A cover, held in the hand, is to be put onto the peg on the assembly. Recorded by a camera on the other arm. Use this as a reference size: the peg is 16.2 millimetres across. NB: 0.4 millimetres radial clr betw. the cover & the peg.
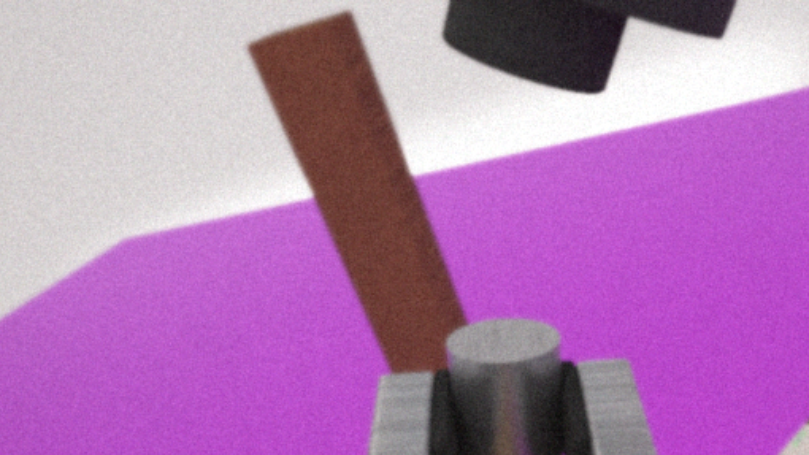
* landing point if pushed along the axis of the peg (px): [537, 337]
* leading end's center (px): [524, 64]
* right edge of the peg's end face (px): [560, 336]
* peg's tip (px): [503, 339]
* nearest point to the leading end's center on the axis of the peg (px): [484, 66]
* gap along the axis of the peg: 35.8 mm

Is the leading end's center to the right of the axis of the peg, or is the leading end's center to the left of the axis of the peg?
right

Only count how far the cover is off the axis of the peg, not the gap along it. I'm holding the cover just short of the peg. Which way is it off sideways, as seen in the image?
Right.

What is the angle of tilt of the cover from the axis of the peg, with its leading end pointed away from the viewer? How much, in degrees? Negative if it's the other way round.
+4.3

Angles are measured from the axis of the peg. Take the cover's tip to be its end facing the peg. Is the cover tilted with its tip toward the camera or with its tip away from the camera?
It's tilted 4.3° with its tip away from the camera.
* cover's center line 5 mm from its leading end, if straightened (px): [522, 19]
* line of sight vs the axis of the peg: 67.5°

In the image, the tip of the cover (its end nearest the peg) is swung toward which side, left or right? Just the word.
left

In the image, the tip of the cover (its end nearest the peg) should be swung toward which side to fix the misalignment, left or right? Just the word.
right
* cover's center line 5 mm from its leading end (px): [536, 21]
